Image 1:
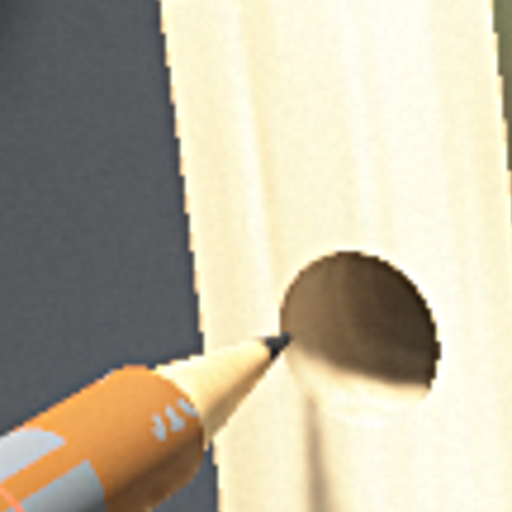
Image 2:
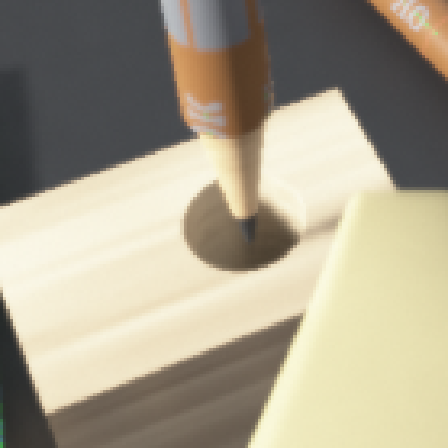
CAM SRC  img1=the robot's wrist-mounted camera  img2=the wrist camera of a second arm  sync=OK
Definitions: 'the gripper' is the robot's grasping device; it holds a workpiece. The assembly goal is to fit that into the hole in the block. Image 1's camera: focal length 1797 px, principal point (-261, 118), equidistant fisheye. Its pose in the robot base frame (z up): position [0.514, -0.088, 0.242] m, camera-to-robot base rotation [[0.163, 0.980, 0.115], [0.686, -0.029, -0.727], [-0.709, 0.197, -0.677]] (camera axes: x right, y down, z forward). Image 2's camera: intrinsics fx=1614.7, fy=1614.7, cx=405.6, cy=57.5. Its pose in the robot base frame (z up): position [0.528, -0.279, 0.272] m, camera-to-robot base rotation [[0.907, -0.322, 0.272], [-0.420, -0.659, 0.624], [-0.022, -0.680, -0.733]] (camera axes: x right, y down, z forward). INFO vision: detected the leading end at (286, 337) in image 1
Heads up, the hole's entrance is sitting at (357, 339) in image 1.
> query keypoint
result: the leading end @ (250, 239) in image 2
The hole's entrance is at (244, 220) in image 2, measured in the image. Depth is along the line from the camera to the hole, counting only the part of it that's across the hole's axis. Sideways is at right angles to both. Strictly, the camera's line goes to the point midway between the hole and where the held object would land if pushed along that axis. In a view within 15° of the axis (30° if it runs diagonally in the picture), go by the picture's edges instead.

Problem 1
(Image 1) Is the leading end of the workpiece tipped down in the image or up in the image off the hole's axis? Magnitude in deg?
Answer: Up, 1°
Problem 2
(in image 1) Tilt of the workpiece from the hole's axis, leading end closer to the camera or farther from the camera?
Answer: Farther
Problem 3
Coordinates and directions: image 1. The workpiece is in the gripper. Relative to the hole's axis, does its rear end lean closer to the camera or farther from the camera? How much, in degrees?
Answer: Closer, 2°
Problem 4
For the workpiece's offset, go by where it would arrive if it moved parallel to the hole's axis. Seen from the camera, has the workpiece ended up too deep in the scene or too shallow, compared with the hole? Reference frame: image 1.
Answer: Too deep
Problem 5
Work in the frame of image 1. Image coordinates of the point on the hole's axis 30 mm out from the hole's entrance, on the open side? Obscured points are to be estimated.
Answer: (172, 461)
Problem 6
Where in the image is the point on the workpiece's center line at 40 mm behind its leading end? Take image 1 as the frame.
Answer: (22, 511)
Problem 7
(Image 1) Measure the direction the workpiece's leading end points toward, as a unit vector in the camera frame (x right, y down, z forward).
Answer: [0.68, -0.20, 0.70]
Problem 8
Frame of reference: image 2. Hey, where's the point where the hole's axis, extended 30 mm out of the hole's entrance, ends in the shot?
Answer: (218, 57)
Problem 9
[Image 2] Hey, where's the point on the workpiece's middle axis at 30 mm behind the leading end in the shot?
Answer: (222, 65)
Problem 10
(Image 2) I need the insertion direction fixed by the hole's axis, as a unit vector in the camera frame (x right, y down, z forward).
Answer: [0.02, 0.68, 0.73]
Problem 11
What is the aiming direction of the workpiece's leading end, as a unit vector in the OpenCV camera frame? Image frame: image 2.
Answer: [0.03, 0.71, 0.71]
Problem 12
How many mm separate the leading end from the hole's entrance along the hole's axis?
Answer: 3.1 mm
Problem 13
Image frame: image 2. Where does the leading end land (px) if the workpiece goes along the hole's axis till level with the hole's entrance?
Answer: (252, 254)
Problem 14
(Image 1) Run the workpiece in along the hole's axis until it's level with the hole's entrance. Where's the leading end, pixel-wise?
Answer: (303, 326)
